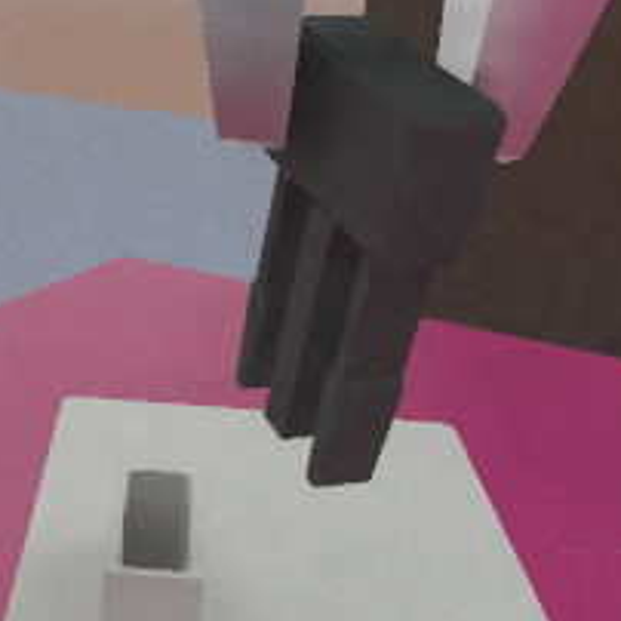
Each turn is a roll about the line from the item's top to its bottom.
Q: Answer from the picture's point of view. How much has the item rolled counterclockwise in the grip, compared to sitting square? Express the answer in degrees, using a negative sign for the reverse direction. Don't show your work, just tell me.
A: 22.4
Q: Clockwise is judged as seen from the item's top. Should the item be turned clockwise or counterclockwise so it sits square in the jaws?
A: Clockwise
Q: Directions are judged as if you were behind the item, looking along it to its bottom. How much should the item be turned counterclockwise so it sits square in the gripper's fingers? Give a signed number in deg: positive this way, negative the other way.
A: -22.4
